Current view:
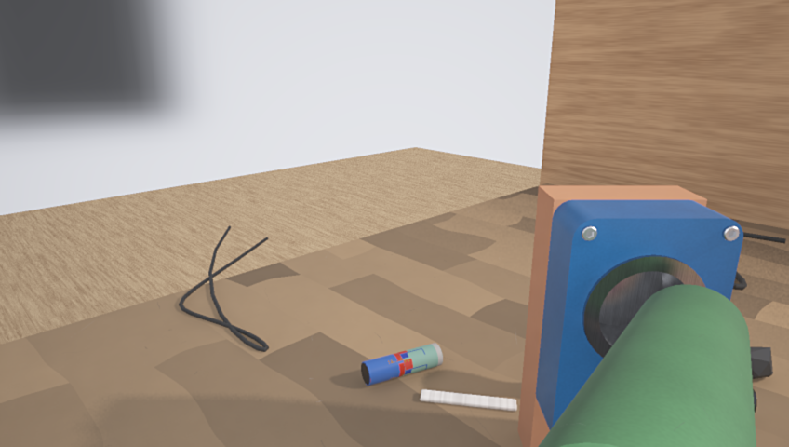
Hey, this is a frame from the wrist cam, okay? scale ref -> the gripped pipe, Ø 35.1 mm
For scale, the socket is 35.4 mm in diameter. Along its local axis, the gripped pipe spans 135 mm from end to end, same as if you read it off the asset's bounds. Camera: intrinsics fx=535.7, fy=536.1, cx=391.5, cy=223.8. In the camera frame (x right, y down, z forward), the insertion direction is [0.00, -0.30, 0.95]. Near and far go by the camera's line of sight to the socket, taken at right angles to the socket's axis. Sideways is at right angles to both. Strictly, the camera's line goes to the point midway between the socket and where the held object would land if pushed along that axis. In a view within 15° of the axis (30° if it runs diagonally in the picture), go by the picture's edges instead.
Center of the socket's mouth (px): [646, 314]
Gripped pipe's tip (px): [689, 333]
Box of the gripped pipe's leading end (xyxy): [635, 284, 749, 382]
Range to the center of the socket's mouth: 22.8 cm
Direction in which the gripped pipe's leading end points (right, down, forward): [0.54, -0.08, 0.84]
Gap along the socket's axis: 15.5 mm
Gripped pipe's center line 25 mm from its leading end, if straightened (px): [732, 374]
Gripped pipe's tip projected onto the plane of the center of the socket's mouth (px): [668, 313]
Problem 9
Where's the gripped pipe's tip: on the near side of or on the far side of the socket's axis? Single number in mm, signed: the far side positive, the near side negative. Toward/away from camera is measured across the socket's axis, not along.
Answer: 5.8
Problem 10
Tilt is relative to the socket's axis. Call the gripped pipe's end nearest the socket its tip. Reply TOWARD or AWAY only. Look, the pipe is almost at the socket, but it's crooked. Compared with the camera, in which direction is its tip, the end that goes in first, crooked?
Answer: AWAY
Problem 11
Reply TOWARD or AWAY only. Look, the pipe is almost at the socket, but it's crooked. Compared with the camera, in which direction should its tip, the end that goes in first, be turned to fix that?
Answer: TOWARD
